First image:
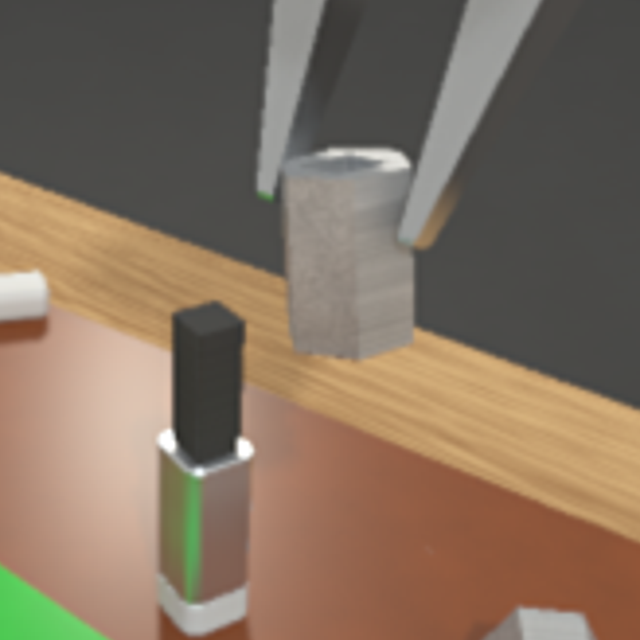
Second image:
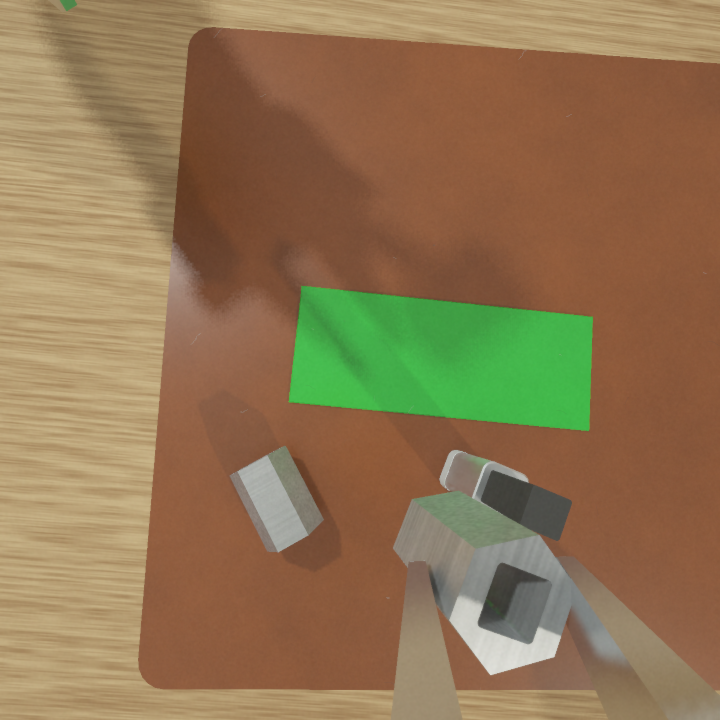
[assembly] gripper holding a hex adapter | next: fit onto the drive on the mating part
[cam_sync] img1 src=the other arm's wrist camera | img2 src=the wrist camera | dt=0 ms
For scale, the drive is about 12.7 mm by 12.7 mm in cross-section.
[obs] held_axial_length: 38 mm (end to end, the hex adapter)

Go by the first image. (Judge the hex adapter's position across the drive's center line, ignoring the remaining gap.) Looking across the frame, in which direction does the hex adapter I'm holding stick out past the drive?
To the right.
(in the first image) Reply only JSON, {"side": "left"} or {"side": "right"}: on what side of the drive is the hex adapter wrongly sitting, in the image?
{"side": "right"}
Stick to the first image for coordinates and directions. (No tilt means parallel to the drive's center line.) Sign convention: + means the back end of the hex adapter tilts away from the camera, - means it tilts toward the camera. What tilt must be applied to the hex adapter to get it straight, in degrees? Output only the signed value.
-8
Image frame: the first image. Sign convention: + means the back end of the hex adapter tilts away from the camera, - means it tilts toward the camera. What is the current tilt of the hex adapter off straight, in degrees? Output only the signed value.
+8
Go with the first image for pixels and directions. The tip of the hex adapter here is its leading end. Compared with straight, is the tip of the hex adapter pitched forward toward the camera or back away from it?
The tip is pitched forward toward the camera.
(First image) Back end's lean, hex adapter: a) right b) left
b
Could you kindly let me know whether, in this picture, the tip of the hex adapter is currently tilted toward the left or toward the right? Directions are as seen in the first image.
The tip is tilted toward the right.
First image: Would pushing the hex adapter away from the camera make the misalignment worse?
No
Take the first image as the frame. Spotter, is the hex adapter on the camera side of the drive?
Yes
